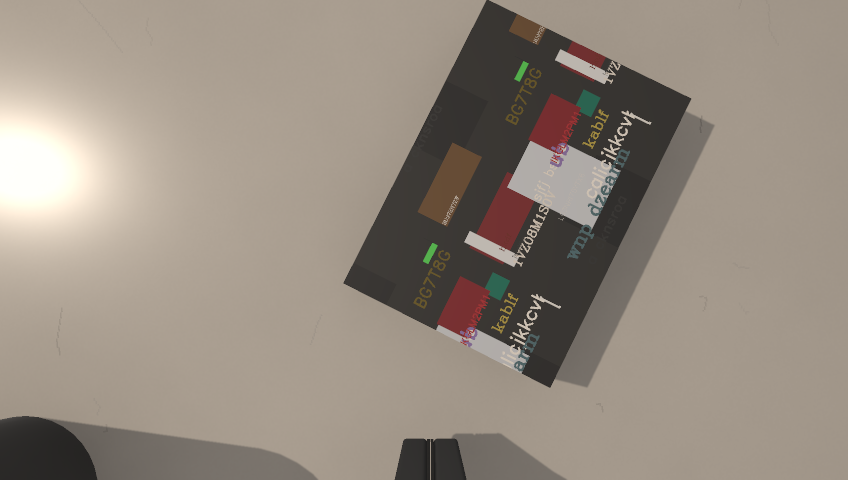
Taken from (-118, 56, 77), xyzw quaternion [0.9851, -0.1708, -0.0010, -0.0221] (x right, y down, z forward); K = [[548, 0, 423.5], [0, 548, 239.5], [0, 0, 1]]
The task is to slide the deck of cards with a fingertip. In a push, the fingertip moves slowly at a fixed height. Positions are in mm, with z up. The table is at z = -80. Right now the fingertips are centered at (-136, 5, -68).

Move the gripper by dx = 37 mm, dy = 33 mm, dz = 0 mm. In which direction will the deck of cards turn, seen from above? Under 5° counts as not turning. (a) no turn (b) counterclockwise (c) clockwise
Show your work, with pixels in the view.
The push goes from (430, 470) to (520, 303).
In the view, it goes mostly up.
The center of mass is at (513, 194).
The push's line passes right of the center of mass.
Pushing up, right of the center of mass, turns it counterclockwise.
Answer: b

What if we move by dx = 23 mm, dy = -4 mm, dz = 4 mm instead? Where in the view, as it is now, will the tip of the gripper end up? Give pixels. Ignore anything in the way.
(521, 462)
